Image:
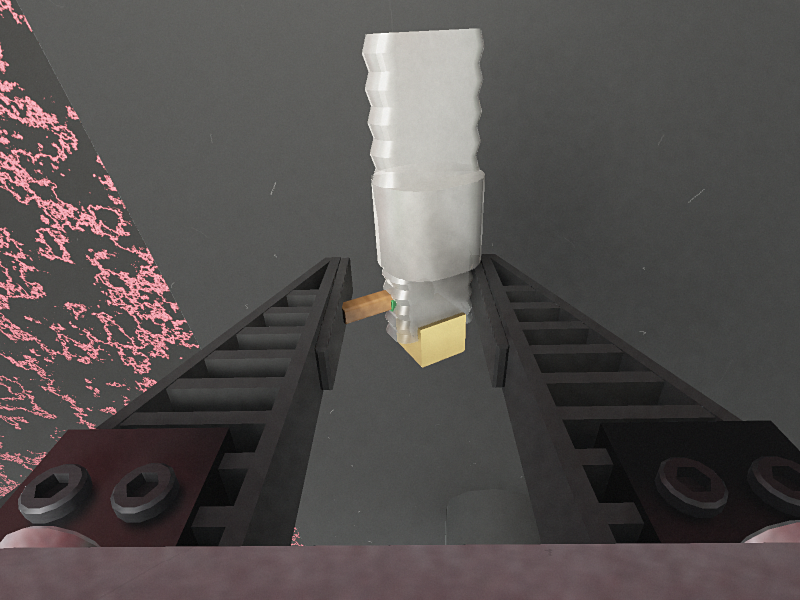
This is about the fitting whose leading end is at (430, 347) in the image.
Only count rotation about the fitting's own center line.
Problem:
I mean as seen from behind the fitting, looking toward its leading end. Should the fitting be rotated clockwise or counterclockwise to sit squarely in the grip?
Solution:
Clockwise
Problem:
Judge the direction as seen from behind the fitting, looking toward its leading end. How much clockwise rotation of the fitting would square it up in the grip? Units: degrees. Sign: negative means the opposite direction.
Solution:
29
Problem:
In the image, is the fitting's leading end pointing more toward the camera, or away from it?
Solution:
Away
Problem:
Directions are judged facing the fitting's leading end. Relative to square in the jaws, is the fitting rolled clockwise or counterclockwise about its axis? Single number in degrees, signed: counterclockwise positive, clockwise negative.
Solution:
-29
